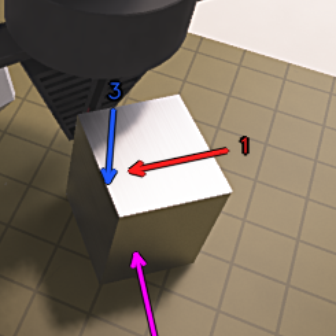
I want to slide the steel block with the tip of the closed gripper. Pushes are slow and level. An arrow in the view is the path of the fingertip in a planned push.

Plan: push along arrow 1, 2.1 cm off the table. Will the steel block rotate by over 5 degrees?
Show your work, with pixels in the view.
The push goes from [226, 150] to [131, 170].
In the view, it goes mostly left.
The center of mass is at [138, 192]. Projected to the push's height, it's at [134, 204].
The push's line passes above the center of mass.
Pushing left, above the center of mass, turns it counterclockwise.
Answer: Yes.
